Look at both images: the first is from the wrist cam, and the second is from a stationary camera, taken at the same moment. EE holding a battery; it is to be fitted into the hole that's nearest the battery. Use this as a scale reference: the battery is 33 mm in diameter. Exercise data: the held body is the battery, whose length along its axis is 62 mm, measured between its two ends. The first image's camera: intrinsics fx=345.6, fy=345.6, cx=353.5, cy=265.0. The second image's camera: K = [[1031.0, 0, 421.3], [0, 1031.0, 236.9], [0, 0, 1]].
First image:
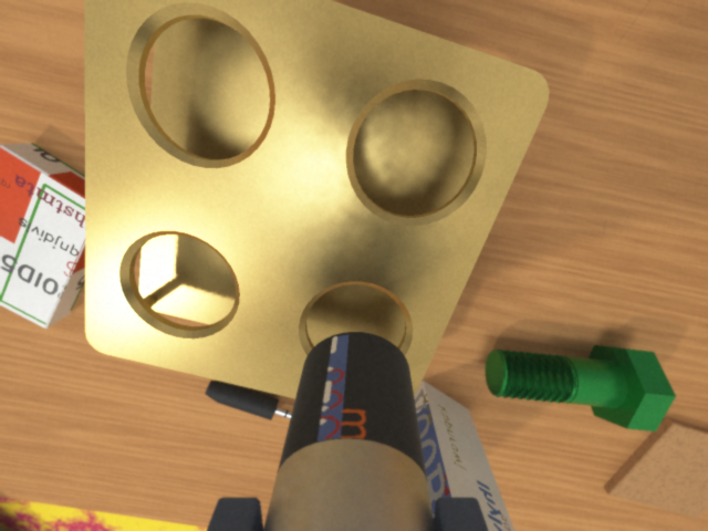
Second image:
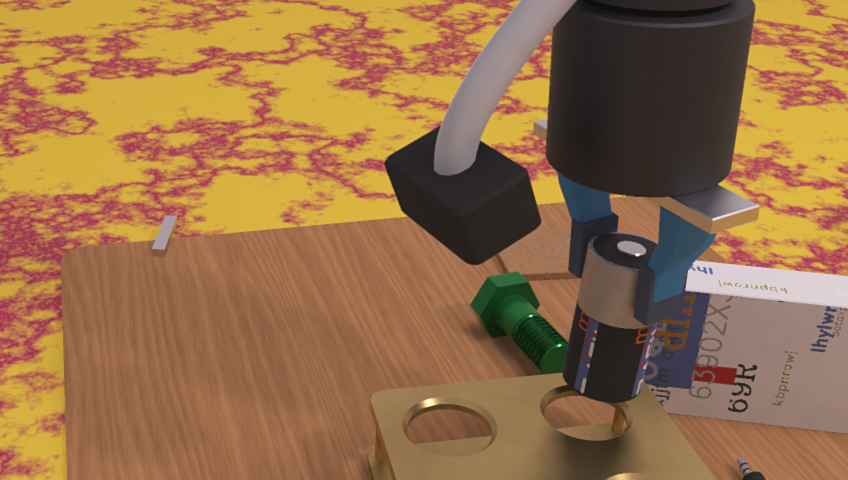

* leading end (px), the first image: (356, 374)
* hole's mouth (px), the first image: (355, 333)
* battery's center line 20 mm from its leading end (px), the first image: (354, 430)
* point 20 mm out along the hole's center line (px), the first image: (354, 372)
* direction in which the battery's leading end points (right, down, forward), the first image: [0.04, -0.42, 0.90]
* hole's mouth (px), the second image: (586, 411)
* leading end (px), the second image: (601, 379)
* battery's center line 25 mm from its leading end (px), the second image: (613, 328)
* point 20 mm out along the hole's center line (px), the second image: (592, 371)
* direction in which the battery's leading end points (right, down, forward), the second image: [-0.11, 0.89, 0.44]
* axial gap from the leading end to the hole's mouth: 13.9 mm
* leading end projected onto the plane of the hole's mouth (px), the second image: (596, 407)
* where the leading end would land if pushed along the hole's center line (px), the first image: (356, 348)

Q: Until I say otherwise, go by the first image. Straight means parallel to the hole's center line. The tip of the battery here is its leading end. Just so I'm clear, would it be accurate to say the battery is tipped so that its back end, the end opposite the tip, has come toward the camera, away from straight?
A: No

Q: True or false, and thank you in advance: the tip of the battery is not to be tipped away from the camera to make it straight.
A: False

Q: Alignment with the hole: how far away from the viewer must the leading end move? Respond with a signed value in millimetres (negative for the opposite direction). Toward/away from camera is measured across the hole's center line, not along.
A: -6.0

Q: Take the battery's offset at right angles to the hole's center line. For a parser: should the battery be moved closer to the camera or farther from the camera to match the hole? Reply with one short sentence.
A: It should be moved closer to the camera.

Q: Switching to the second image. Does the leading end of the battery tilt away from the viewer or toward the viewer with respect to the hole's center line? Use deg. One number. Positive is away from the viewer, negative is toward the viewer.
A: -1
